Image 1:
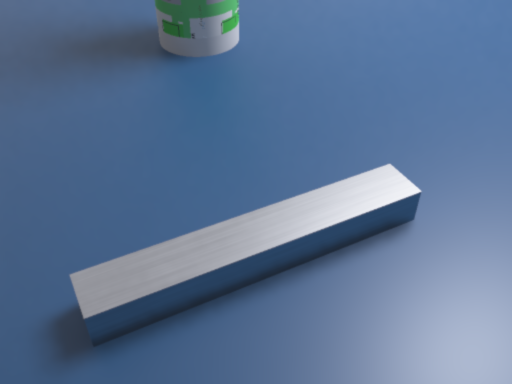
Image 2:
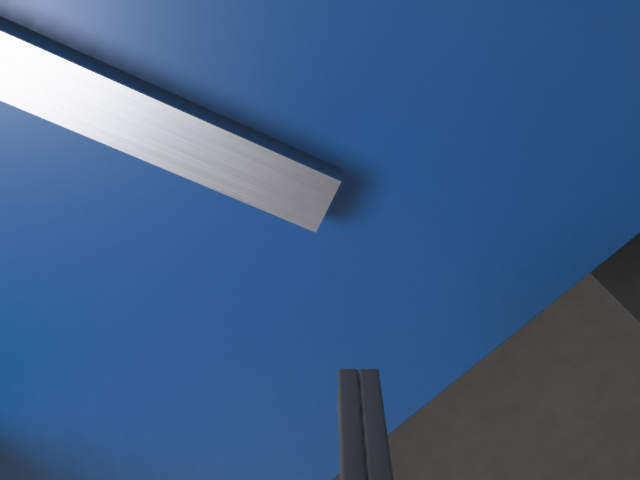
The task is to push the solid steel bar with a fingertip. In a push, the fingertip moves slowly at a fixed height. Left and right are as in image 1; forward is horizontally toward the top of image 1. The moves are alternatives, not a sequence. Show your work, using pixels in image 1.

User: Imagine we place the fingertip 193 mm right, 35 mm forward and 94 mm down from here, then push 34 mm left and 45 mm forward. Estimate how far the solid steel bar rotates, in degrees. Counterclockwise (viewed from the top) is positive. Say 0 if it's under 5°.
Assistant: Center of mass: (259, 244)
Path: (455, 242) to (369, 182)
Looking along the push, its line passes 79 mm right of the center of mass.
Pushing on the right turns it counterclockwise.
Answer: 19

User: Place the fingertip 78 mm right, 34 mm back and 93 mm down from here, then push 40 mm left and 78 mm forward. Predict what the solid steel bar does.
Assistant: Center of mass: (259, 244)
Path: (209, 371) to (138, 228)
Looking along the push, its line passes 47 mm left of the center of mass.
Pushing on the left turns it clockwise.
Answer: It slides, and turns clockwise by about 35° (seen from above).

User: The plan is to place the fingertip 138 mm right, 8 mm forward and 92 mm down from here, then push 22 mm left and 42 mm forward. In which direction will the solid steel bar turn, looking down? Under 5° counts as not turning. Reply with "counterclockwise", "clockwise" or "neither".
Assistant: Center of mass: (259, 244)
Path: (350, 282) to (296, 217)
Looking along the push, its line passes 26 mm right of the center of mass.
Pushing on the right turns it counterclockwise.
Answer: counterclockwise

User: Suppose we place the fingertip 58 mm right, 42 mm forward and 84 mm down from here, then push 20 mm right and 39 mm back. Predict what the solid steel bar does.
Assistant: Center of mass: (259, 244)
Path: (176, 218) to (212, 282)
Looking along the push, its line passes 30 mm right of the center of mass.
Pushing on the right turns it counterclockwise.
Answer: It slides, and turns counterclockwise by about 20° (seen from above).

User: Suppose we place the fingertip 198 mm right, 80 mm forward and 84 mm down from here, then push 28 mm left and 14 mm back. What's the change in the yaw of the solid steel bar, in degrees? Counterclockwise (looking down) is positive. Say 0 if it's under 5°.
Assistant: Center of mass: (259, 244)
Path: (446, 168) to (398, 186)
The line of the push goes through the center of mass.
That leaves almost no lever to turn it.
Answer: 0
